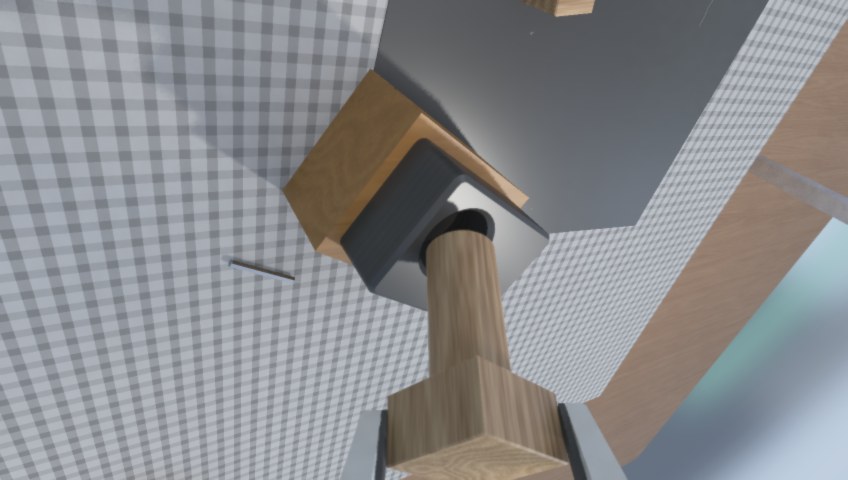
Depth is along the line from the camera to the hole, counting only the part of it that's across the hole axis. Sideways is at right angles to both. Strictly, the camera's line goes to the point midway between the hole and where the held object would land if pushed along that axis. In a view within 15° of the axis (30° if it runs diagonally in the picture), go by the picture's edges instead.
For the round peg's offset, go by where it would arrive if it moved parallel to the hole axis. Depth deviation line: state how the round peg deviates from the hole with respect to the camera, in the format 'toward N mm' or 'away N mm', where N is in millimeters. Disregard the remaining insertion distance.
toward 4 mm
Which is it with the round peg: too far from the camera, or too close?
Too close to the camera, 4 mm.
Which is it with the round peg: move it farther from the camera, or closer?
Move it farther from the camera, 4 mm.
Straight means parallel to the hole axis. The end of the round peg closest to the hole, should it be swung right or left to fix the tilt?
It should be swung left.
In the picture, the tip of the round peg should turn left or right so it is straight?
left
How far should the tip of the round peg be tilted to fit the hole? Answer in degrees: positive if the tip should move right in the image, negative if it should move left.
-28°
